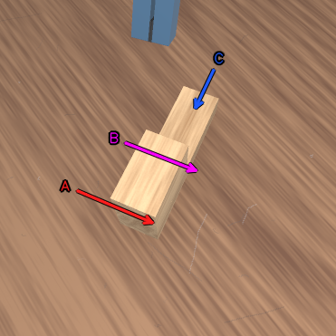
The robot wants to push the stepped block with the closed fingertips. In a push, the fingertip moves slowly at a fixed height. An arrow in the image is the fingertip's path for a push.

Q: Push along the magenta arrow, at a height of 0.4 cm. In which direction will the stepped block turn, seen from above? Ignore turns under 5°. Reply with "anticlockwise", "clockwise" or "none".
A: clockwise
